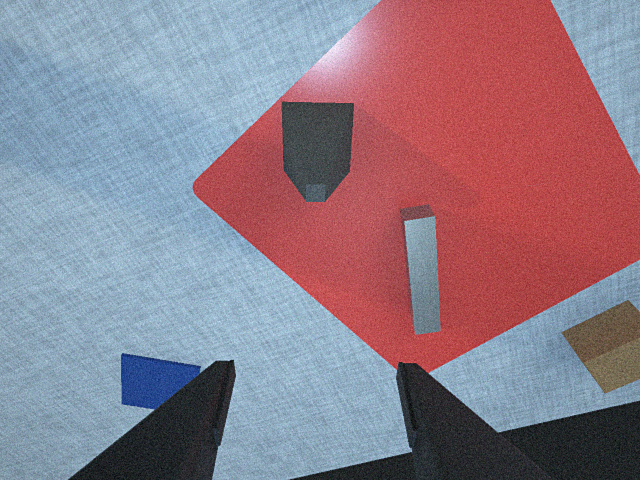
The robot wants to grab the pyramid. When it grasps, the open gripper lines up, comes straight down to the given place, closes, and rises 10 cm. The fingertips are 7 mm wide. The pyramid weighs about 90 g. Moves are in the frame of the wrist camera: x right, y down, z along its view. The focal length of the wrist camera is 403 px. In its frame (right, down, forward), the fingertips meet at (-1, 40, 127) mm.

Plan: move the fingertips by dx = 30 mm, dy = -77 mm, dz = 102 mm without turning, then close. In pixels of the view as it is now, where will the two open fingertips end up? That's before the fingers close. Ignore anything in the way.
(326, 174) and (415, 176)

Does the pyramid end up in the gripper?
No.
